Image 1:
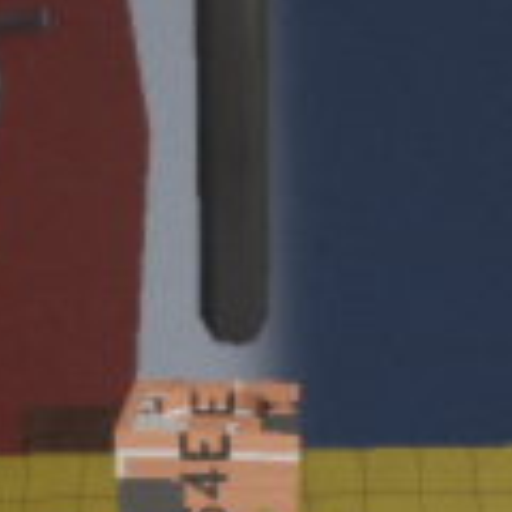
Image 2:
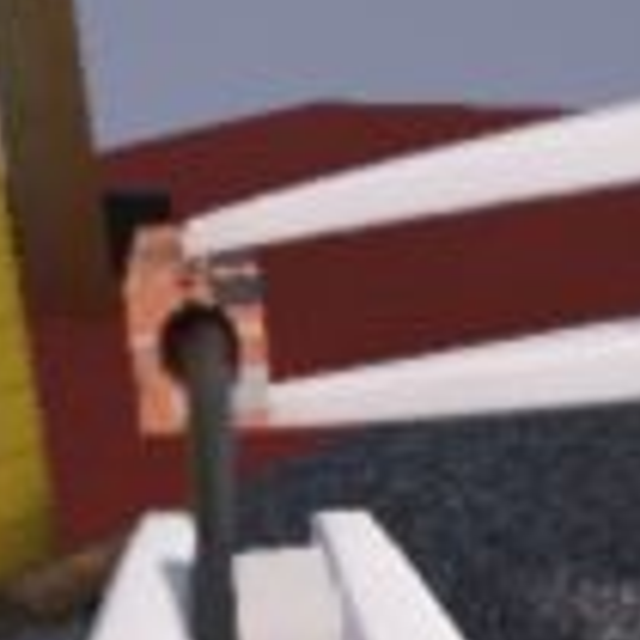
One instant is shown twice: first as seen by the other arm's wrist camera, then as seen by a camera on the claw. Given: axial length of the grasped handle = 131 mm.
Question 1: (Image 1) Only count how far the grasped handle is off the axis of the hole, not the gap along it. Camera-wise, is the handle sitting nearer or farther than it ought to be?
nearer
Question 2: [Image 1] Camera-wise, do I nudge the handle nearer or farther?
farther
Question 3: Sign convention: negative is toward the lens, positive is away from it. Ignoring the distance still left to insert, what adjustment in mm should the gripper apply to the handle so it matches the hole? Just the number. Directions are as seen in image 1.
2
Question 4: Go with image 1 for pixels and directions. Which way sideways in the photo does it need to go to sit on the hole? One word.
left
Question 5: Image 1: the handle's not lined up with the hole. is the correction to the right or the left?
to the left
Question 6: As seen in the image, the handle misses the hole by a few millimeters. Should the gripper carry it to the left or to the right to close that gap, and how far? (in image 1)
To the left, 3 mm
